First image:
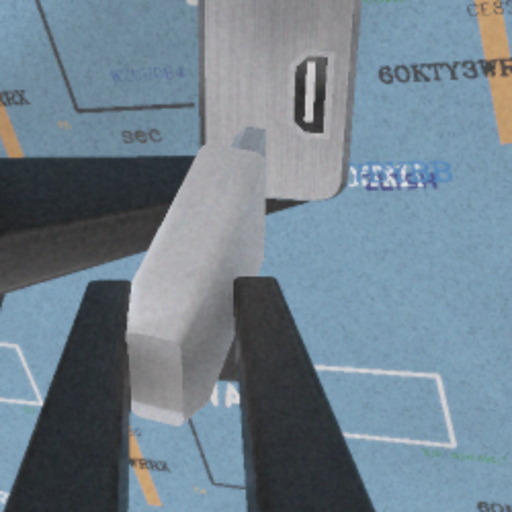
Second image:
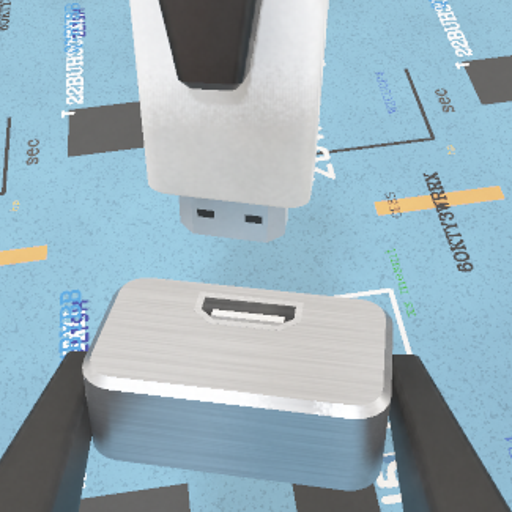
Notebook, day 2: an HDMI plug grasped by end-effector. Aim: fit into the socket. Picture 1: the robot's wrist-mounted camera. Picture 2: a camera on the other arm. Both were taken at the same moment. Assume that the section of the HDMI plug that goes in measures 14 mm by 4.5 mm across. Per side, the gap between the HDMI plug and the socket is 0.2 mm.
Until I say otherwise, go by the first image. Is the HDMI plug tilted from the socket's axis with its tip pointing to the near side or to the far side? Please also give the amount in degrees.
2.5° to the near side
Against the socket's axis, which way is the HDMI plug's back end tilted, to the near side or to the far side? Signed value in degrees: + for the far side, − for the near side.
2.5
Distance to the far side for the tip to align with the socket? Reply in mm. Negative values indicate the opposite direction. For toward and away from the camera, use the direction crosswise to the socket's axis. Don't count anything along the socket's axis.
0
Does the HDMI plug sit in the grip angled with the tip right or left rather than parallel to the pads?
right
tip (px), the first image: (250, 165)
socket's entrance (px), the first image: (309, 95)
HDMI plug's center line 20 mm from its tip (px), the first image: (210, 255)
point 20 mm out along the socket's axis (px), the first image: (305, 168)
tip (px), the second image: (232, 227)
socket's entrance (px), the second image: (247, 311)
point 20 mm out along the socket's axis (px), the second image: (248, 203)
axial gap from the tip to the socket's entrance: 21 mm
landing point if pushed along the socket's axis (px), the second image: (233, 346)
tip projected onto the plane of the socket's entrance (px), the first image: (260, 88)
